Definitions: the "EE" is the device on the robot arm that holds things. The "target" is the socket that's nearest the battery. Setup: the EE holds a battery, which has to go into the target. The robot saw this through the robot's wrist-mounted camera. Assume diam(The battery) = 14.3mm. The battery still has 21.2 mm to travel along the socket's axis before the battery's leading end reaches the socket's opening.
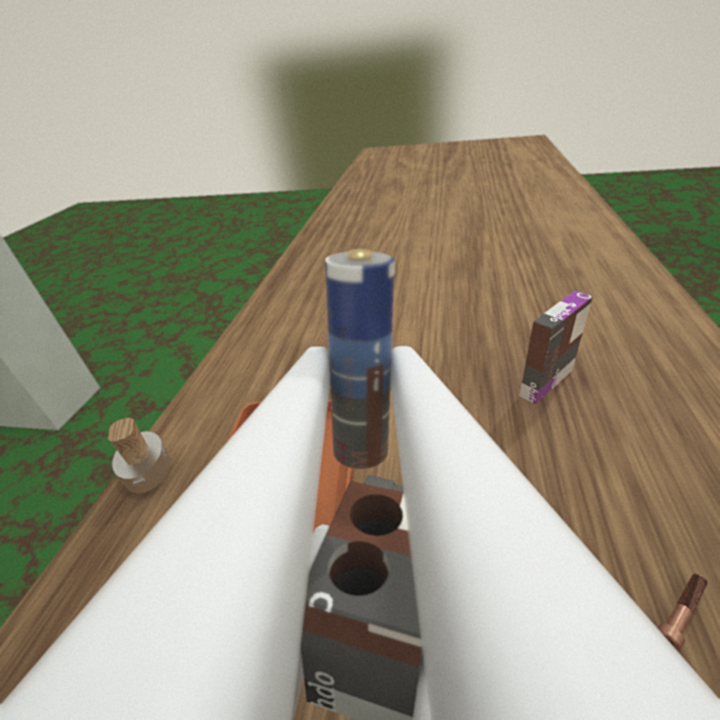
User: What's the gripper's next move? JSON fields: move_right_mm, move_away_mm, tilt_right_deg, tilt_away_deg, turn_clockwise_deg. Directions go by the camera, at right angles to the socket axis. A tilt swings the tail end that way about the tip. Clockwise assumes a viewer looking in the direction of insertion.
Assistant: {"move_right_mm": 4.4, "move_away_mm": -0.8, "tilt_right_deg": 0, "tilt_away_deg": 0, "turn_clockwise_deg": 0}

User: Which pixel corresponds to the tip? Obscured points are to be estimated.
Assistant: [360, 451]

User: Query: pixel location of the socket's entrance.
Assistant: [376, 513]

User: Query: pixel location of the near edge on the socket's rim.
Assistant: [376, 535]

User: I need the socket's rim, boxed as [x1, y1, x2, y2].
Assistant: [349, 494, 403, 535]

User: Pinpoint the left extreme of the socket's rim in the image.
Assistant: [349, 513]

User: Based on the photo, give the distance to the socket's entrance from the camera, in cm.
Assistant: 12.3 cm

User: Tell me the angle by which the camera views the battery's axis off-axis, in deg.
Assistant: 51 degrees

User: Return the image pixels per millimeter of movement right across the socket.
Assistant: 3.6

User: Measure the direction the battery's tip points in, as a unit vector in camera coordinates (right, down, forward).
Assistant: [0.00, 0.90, 0.44]

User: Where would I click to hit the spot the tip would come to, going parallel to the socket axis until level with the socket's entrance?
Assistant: [360, 511]

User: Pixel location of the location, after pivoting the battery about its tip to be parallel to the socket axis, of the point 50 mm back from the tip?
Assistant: [359, 257]
